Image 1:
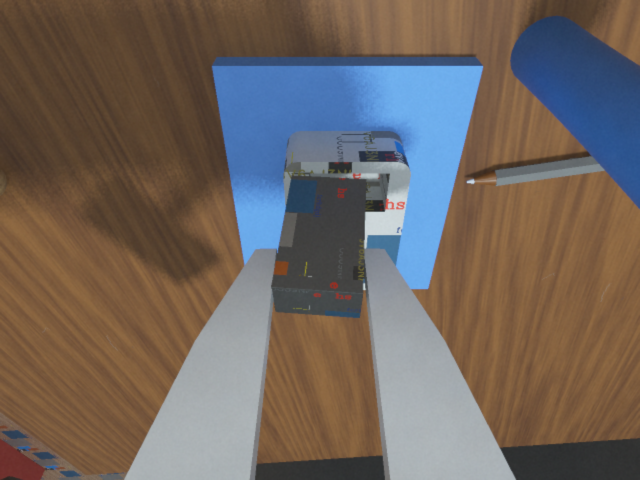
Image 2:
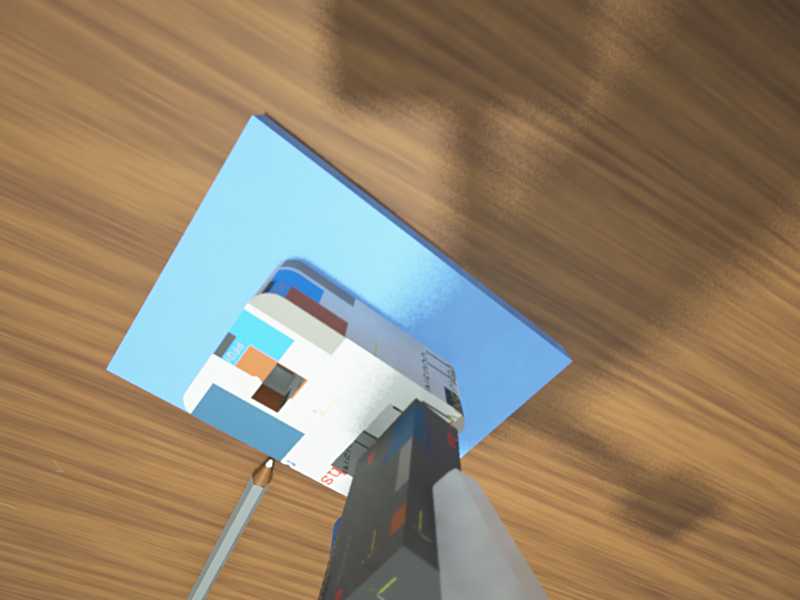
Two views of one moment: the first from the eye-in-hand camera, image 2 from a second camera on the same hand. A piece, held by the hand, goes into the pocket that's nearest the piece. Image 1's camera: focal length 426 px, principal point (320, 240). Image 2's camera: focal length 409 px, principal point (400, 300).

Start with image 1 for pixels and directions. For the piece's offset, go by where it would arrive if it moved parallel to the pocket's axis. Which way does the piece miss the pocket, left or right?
left

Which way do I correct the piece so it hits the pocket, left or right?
right

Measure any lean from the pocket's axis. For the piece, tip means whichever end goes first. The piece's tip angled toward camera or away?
toward

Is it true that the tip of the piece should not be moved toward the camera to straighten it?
Yes

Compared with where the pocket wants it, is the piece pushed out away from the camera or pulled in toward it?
Pulled in

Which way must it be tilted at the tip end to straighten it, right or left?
left

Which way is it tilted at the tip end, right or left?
right

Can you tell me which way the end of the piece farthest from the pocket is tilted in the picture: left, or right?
Left
